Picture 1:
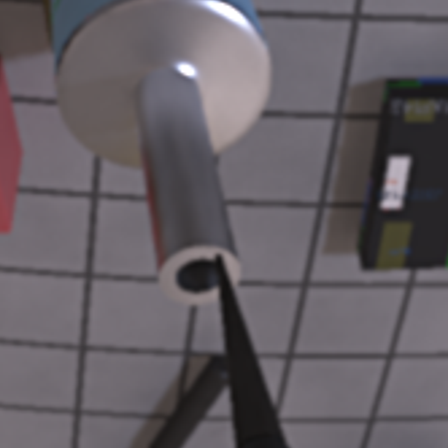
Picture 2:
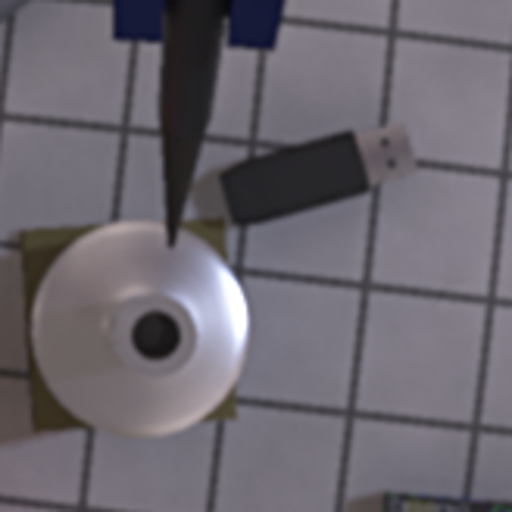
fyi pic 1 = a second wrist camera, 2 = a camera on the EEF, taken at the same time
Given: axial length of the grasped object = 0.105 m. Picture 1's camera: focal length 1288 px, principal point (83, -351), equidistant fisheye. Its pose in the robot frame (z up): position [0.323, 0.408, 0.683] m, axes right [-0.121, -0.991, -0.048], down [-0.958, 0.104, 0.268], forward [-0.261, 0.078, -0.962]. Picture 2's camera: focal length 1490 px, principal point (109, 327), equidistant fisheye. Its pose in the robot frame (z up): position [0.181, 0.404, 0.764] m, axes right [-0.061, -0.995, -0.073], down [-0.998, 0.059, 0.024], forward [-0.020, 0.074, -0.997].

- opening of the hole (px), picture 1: (199, 276)
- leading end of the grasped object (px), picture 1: (218, 256)
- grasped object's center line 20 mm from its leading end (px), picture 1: (233, 321)
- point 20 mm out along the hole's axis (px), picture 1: (215, 362)
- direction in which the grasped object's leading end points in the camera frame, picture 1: [0.00, 0.00, 1.00]
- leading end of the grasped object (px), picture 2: (170, 244)
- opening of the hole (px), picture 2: (156, 335)
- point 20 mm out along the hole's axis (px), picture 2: (163, 339)
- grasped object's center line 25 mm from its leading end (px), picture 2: (176, 190)
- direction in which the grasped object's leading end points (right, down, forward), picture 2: [0.01, 0.24, 0.97]
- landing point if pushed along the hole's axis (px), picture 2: (166, 247)
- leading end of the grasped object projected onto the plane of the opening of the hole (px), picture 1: (209, 210)
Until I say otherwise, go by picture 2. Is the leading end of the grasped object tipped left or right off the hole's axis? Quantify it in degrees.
2 degrees right
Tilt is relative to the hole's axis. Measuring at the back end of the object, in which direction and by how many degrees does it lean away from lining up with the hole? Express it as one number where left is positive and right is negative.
+2°
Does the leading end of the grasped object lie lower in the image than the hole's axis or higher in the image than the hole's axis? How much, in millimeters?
14.2 mm higher
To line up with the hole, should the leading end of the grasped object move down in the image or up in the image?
down
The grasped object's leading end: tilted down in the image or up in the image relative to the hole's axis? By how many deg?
15 degrees down
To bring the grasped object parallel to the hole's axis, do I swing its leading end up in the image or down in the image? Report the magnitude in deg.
15 degrees up
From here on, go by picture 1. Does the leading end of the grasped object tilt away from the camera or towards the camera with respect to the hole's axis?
away
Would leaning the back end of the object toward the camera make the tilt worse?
Yes
